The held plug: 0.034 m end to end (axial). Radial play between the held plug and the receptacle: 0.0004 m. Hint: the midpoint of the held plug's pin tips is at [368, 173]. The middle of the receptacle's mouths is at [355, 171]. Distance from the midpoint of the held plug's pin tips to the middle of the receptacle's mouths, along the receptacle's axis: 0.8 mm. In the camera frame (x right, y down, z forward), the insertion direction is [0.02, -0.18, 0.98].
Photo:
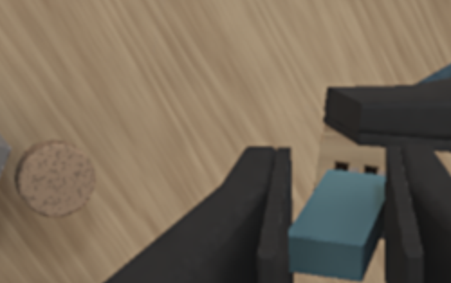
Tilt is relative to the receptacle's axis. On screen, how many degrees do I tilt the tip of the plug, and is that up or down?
10.0°, down
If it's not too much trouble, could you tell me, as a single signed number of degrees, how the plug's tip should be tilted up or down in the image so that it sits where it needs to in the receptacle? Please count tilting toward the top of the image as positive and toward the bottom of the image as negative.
-10.0°
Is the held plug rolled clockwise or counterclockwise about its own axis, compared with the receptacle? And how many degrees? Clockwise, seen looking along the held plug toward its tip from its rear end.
counterclockwise, 3.9°
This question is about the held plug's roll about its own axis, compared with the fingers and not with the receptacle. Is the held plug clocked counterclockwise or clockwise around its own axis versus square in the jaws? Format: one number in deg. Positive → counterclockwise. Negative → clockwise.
-2.8
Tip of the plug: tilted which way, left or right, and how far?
11.1° to the right
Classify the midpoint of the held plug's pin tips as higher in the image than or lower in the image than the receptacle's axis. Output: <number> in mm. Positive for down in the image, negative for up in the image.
0.2
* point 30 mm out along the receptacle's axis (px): [355, 210]
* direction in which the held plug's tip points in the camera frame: [0.21, -0.34, 0.92]
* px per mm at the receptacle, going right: 5.8
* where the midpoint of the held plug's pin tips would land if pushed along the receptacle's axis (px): [368, 172]
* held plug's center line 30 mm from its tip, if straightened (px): [370, 213]
